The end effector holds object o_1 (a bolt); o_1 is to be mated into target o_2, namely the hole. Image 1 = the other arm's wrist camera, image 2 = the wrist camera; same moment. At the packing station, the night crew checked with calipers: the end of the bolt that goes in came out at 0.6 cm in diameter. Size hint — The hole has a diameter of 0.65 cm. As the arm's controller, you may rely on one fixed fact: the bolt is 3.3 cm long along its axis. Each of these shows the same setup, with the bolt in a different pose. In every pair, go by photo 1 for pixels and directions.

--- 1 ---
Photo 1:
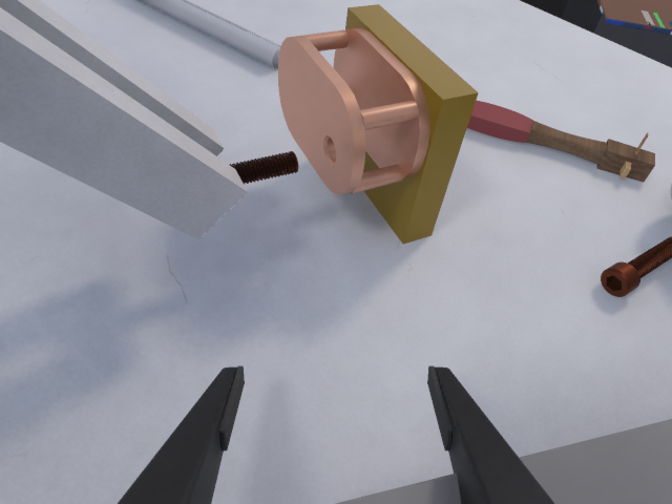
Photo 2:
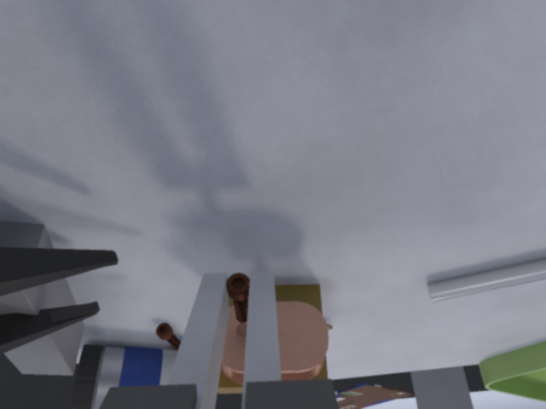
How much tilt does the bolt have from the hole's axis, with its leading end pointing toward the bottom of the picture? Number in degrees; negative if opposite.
0
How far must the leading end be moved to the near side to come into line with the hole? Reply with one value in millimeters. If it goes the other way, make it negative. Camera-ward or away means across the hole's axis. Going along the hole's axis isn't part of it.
1.2
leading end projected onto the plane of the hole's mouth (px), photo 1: (328, 154)

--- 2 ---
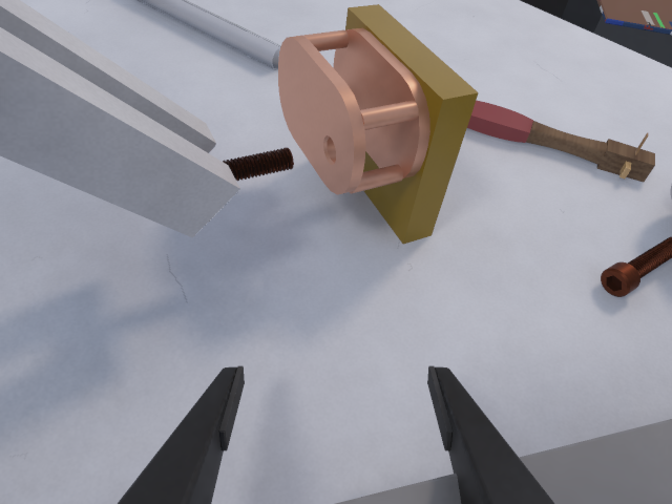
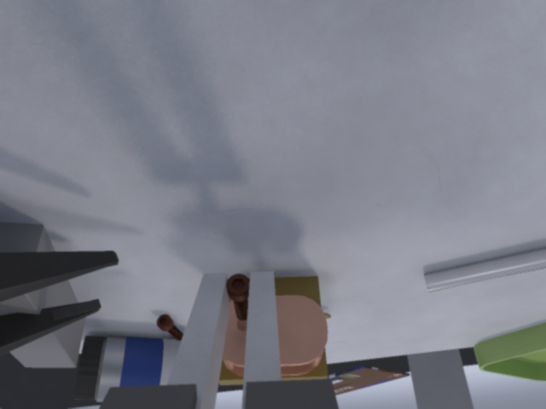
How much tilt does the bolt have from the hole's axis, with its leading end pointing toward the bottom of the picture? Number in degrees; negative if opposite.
0
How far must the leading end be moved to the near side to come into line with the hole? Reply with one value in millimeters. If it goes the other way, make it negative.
0.1
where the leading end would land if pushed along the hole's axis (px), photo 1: (329, 149)
